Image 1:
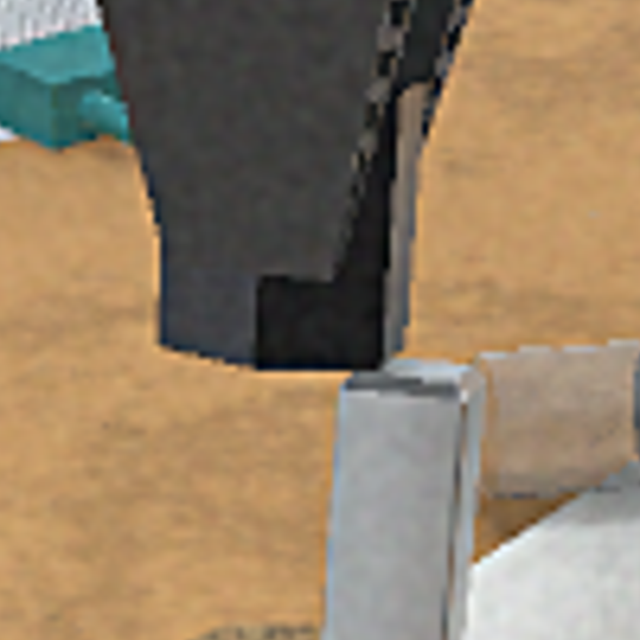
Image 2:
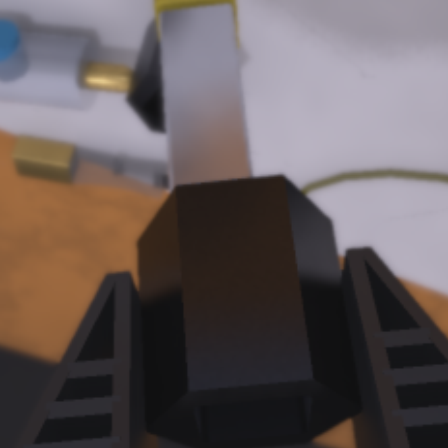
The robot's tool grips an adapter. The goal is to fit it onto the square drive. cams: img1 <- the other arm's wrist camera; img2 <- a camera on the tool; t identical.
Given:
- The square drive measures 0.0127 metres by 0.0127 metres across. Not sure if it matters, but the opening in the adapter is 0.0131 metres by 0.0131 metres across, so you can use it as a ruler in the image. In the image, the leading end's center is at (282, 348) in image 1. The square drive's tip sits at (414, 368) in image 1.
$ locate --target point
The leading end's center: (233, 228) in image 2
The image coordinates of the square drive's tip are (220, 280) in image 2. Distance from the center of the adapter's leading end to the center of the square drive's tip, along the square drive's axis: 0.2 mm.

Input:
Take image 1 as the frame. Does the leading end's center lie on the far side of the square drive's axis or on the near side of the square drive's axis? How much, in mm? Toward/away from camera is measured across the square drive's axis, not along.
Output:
5.1 mm to the far side
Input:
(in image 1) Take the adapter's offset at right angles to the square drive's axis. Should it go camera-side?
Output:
Yes.
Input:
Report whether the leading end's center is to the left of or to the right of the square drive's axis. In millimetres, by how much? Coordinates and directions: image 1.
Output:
13.0 mm left
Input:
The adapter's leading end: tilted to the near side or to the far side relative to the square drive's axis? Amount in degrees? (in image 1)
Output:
0°
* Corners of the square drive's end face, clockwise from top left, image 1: (350, 372), (371, 354), (476, 365), (458, 383)
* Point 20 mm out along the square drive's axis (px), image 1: (430, 160)
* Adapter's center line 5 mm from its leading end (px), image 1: (285, 298)
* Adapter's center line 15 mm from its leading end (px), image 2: (244, 331)
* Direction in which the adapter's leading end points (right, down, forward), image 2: [-0.07, -0.88, 0.47]
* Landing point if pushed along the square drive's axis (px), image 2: (233, 227)
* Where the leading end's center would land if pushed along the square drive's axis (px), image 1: (282, 350)
